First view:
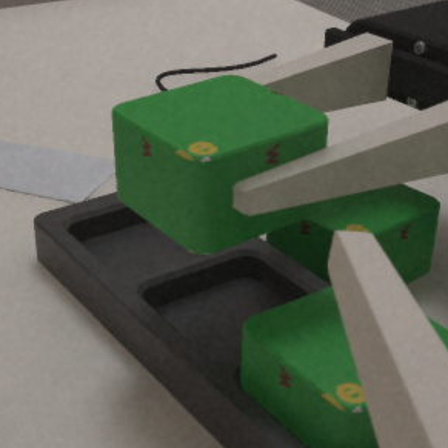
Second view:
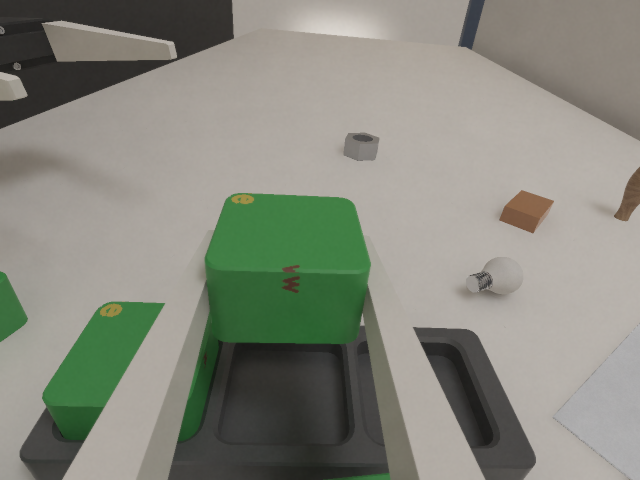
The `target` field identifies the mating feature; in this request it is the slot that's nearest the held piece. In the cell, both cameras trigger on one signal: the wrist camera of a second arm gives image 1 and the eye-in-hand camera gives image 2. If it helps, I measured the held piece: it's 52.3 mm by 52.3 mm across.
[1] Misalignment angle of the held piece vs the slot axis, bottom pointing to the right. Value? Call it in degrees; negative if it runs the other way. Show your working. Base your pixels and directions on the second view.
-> Bottom at (287, 294)
30 mm back along its center line: (290, 231)
If it were straight, that would be at (290, 232)
The difference has a component of 0.1 px to the right
At about 2.78 px/mm, that's 0.1 / 2.78 = 0.0 mm
Its top leans asin(0.0 / 30) = 0° that way
Final answer: 0

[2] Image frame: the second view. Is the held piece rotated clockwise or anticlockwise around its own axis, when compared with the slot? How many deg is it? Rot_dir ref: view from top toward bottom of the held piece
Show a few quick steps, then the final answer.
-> Across its bottom, its midline runs from (224, 293) to (349, 296)
Matched to the slot, that would run from (224, 292) to (349, 297)
So it's rolled about 1° anticlockwise
Final answer: Anticlockwise, 1 degree

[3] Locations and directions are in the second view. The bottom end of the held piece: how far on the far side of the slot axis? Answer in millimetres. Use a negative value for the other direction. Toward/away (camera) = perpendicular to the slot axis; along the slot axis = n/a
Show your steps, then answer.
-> The second view: bottom at (287, 294), slot at (286, 380)
The first view: bottom at (218, 202), slot at (236, 299)
Let g be the gap along the axis, d the offset away from the second view's camera, and s the offset to the right in the second view
s ≈ -1.0 mm
In the second view it looks 32.5 mm out along the axis: 0.58 g + 0.81 d = 32.5
In the first view it looks 31.7 mm out along the axis: 0.83 g - 0.34 d + 0.43 s = 31.7
Solving: g = 42.6 mm, d = 9.6 mm
Final answer: +9.6

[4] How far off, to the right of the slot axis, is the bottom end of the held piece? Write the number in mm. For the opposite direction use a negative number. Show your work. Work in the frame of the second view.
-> Bottom at (287, 294), slot at (286, 380)
Gap along the axis ≈ 42.4 mm
Pushed straight in, it lands at (285, 362)
Its miss has a component of 2.1 px to the left
Scale that way ≈ 2.2 px/mm
Offset = 2.1 / 2.2 = 1.0 mm
Final answer: -1.0
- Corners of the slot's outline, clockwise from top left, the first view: (135, 287), (251, 248), (341, 311), (217, 361)
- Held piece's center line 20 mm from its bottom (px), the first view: (217, 147)
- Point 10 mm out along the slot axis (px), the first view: (236, 275)
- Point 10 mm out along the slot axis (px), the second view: (287, 366)
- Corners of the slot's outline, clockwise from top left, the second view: (236, 333), (341, 336), (351, 441), (214, 439)
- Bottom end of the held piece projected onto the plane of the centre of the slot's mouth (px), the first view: (215, 309)

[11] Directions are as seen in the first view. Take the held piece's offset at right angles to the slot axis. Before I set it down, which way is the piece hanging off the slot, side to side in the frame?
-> Left

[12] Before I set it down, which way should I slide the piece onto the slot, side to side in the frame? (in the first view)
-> Right
